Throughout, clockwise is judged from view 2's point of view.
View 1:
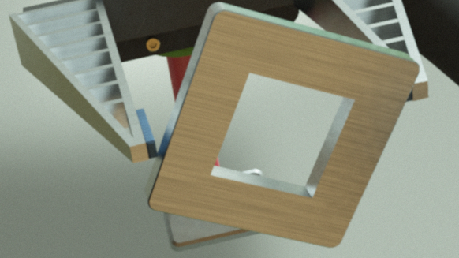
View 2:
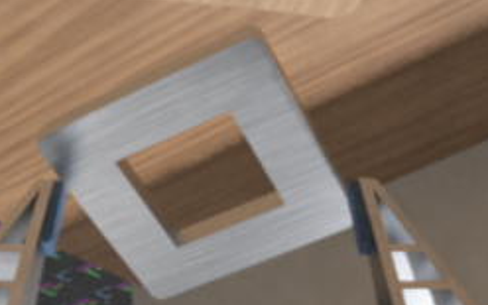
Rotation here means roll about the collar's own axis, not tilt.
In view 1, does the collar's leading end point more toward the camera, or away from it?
toward
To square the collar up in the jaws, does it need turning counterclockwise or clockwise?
clockwise
